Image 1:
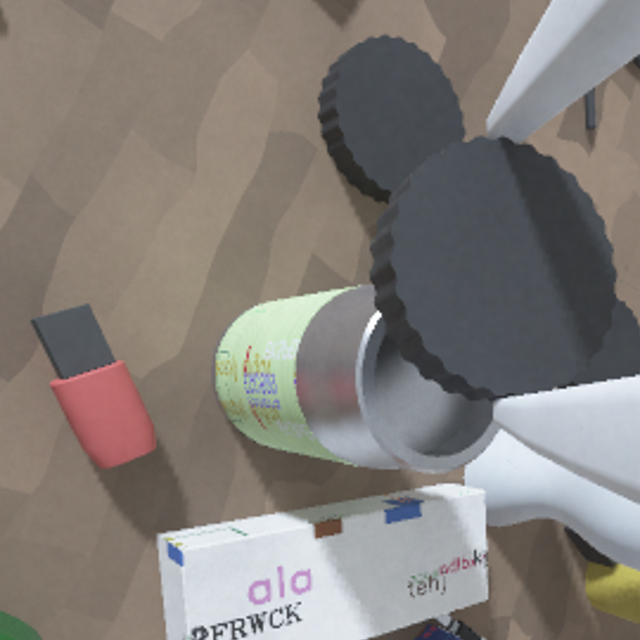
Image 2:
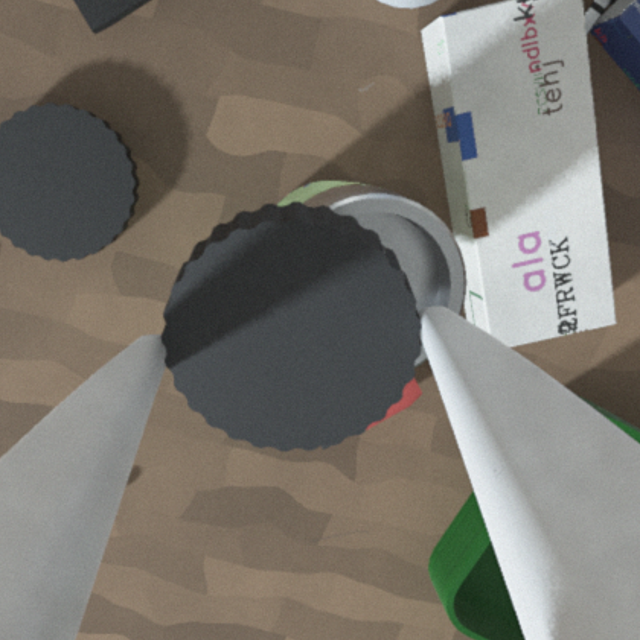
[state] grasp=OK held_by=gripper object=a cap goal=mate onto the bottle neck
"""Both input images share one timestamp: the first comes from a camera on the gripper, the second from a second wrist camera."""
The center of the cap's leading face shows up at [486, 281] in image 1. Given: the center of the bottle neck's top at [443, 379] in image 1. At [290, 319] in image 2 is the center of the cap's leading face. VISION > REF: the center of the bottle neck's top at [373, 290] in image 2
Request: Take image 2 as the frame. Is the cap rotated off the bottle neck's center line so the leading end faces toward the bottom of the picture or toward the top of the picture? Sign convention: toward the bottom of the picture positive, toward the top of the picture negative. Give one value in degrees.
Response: -13
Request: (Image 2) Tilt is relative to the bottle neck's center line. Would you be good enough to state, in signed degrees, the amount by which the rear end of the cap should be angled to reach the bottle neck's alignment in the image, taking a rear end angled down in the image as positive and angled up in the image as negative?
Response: -13°
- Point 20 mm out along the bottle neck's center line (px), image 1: [498, 380]
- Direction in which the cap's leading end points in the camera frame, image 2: [0.07, -0.44, 0.89]
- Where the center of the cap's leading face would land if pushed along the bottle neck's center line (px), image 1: [443, 287]
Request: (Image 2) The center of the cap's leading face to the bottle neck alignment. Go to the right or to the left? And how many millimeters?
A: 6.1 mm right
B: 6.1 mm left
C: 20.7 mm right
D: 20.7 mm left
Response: C
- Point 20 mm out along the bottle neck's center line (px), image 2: [391, 306]
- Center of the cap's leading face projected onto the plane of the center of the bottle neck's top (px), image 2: [285, 305]
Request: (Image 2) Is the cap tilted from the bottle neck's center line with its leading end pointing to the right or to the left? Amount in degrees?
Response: Right, 4 deg
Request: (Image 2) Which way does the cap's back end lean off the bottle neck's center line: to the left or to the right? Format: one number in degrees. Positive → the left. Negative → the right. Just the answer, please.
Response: 4
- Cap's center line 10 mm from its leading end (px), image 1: [509, 270]
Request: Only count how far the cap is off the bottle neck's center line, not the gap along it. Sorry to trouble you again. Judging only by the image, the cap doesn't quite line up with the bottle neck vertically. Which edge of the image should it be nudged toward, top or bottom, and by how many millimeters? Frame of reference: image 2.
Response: Top, 3.7 mm
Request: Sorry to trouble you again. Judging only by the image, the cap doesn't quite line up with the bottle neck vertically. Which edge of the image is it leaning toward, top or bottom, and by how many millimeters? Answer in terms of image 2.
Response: Bottom, 3.7 mm
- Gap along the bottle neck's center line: 15.7 mm
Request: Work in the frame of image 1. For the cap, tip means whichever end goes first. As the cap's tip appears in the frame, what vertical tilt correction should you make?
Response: Tip tilted up
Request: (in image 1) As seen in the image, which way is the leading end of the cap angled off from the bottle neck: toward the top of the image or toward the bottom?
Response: bottom
